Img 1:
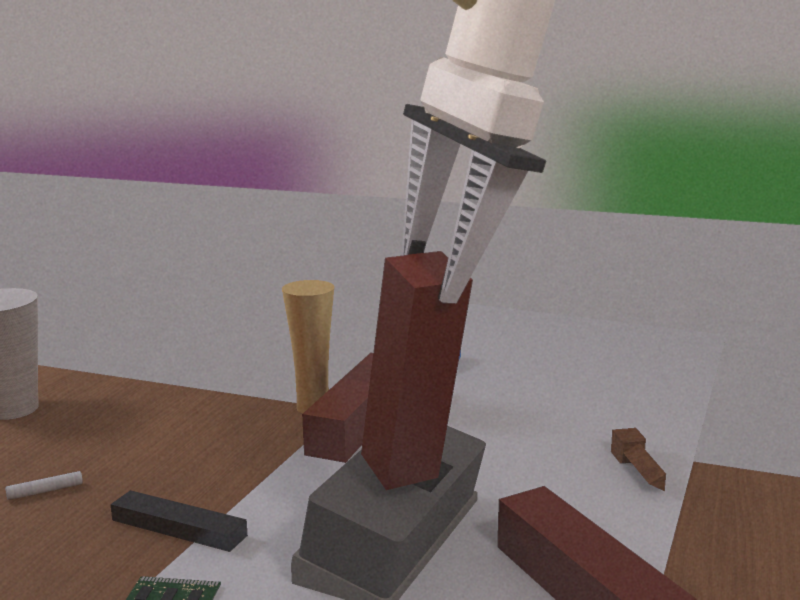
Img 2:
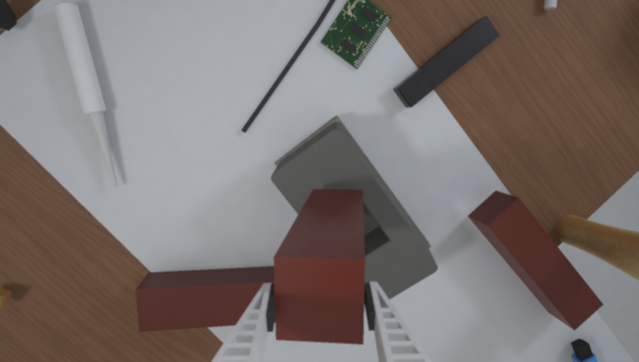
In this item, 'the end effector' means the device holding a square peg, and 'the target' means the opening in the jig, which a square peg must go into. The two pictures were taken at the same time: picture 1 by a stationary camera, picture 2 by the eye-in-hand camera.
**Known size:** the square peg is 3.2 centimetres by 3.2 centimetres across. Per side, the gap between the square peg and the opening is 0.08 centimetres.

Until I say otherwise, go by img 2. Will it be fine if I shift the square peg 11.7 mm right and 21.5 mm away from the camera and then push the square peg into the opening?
Not yet. Tilt the square peg's rear end 3 deg right and 6 deg away from the camera, pivoting on its tip. Turn it 36 deg counterclockwise, as seen from its rear end. Then make that move, and guide it straight in.
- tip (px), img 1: (399, 465)
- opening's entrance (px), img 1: (416, 466)
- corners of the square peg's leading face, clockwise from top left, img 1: (360, 454), (411, 442), (438, 477), (386, 490)
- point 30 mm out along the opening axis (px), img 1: (426, 422)
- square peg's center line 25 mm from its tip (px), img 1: (404, 429)
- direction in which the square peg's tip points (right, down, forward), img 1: [-0.12, 0.87, 0.49]
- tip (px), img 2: (337, 213)
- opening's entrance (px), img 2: (356, 235)
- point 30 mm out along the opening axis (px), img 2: (358, 254)
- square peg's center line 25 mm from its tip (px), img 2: (335, 224)
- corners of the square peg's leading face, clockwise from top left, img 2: (313, 188), (362, 189), (362, 237), (313, 236)
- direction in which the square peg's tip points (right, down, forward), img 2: [0.10, -0.18, 0.98]
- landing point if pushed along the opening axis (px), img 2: (337, 206)
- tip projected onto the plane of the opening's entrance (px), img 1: (395, 484)

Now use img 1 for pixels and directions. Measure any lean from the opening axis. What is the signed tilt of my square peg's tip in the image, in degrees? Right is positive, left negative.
3°

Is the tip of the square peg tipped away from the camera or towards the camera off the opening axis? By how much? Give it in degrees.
6 deg away

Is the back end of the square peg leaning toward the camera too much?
Yes

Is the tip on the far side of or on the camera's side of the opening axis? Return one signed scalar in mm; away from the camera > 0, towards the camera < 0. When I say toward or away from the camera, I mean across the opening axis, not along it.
-22.5
